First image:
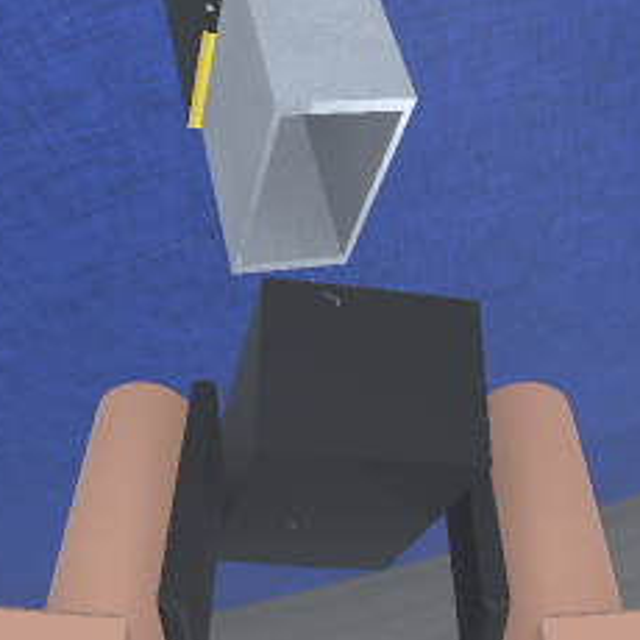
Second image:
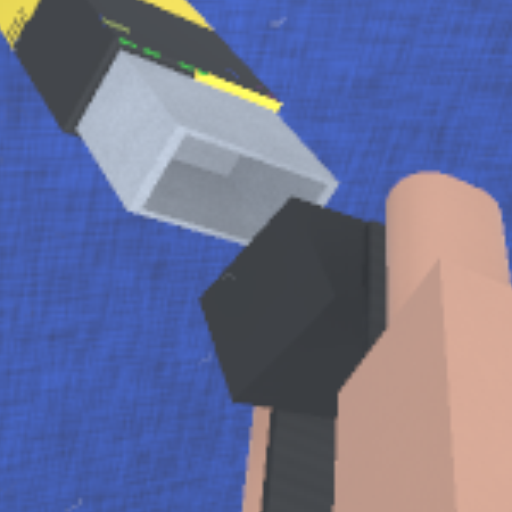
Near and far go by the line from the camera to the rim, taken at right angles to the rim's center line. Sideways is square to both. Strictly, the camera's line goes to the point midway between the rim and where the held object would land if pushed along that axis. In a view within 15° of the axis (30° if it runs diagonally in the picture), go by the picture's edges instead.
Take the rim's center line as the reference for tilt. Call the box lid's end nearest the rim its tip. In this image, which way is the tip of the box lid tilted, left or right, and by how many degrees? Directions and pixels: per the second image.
Right, 12.4 degrees
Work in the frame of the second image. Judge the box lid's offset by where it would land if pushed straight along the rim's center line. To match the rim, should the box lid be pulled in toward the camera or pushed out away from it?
Pulled in
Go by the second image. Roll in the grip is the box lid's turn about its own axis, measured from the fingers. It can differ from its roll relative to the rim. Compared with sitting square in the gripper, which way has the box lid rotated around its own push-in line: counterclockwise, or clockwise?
It has rotated clockwise, by 12.2 degrees.
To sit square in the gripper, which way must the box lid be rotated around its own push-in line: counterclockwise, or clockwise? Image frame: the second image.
It must be rotated counterclockwise, by 12.2 degrees.
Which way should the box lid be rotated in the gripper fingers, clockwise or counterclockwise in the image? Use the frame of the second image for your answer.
Counterclockwise
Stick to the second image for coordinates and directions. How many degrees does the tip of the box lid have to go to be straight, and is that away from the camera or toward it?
6.1°, away from the camera
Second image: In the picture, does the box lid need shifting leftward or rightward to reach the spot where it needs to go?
It needs shifting leftward.
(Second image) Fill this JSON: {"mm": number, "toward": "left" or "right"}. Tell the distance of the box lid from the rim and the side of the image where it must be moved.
{"mm": 4.6, "toward": "left"}
